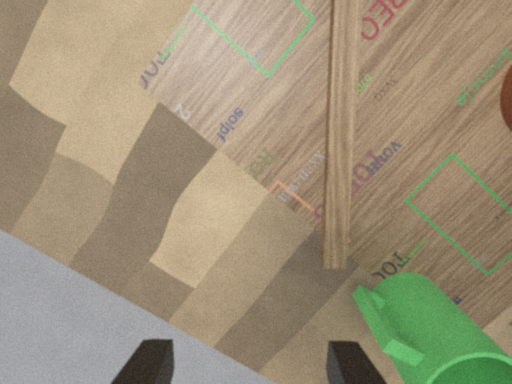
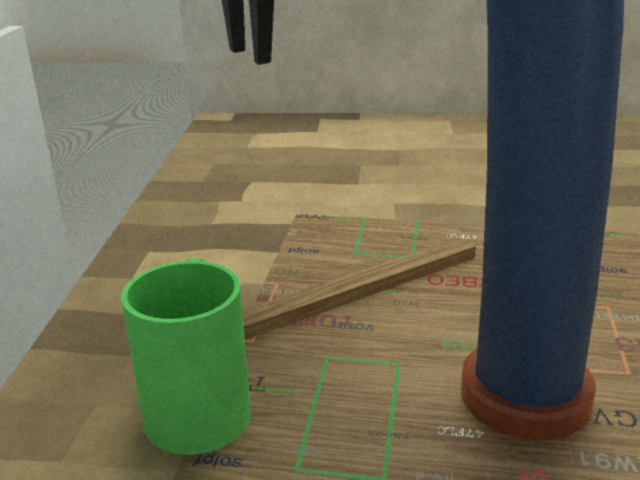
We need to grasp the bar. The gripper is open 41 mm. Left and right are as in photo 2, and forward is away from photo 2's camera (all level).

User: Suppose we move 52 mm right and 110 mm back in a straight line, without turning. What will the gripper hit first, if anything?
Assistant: Nothing
